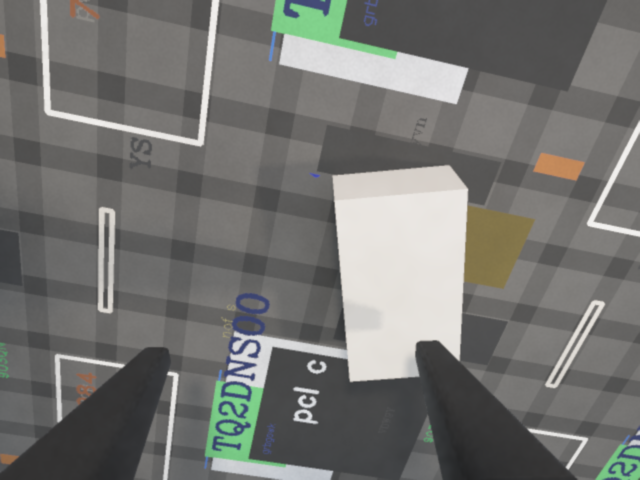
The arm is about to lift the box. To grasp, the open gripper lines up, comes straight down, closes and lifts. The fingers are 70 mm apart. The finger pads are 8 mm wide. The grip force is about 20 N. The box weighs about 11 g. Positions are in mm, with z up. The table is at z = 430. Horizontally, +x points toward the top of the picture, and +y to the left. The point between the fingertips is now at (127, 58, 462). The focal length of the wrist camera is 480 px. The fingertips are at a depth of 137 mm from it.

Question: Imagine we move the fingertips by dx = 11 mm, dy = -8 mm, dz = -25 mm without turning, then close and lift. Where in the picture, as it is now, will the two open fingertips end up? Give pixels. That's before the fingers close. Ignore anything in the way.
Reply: (210, 278) and (428, 272)

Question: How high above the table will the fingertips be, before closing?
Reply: 7 mm

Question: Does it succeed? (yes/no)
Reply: no
